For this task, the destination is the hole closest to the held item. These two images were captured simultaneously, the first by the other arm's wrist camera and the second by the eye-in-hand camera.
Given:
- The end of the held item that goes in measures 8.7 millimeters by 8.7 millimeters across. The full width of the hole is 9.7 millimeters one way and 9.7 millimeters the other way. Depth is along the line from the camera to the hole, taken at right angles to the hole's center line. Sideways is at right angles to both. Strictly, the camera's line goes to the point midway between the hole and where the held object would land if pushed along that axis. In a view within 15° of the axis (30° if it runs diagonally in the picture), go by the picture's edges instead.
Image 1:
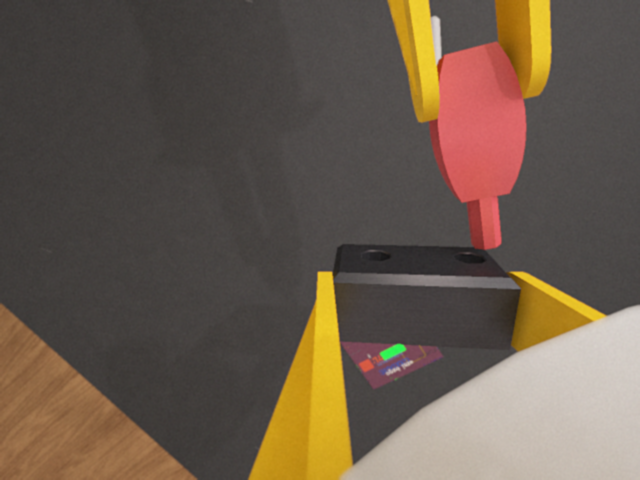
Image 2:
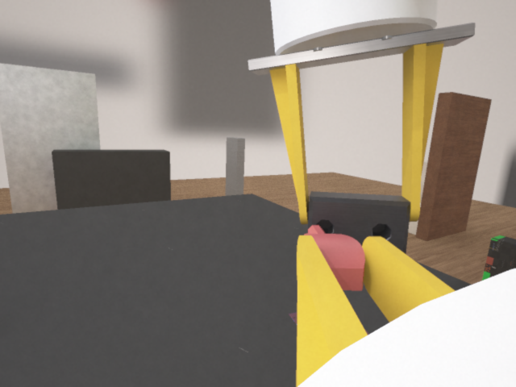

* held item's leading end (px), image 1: [486, 244]
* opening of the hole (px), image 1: [469, 257]
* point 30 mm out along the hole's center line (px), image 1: [480, 170]
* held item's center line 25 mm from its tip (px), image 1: [478, 173]
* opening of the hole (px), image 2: [324, 228]
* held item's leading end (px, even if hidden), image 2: [315, 232]
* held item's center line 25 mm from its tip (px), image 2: [323, 246]
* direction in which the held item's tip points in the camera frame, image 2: [0.01, -0.16, 0.99]
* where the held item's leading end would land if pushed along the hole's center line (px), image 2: [315, 230]
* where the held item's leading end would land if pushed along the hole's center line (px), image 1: [484, 256]

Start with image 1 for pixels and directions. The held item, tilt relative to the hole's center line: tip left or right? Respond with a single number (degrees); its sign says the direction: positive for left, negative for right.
-12

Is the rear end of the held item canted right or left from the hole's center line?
left

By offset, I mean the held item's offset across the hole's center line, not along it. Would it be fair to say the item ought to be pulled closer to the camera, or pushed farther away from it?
pulled

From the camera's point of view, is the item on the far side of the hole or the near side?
The far side
